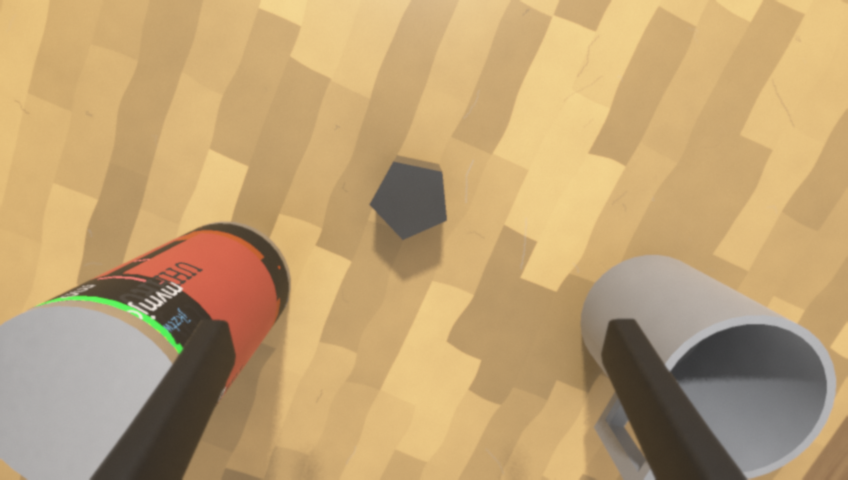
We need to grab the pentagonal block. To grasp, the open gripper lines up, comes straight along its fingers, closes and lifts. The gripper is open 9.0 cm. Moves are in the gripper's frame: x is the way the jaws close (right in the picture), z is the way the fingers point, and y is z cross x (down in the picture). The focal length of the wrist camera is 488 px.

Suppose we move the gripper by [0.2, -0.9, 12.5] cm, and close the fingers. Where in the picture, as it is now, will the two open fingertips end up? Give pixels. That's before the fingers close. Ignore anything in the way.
[323, 142] and [520, 142]

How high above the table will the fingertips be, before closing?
2.8 cm

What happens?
It slips out as the fingers close.

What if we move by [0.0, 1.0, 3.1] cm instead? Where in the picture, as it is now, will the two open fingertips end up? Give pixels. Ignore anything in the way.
[272, 297] and [565, 296]

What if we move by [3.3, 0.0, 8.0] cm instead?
[388, 202] and [620, 202]

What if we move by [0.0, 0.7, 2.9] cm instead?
[269, 294] and [567, 293]

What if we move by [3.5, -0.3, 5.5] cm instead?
[388, 224] and [654, 224]

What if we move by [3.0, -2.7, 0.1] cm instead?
[347, 238] and [760, 238]

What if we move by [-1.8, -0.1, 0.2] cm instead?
[159, 330] and [528, 329]
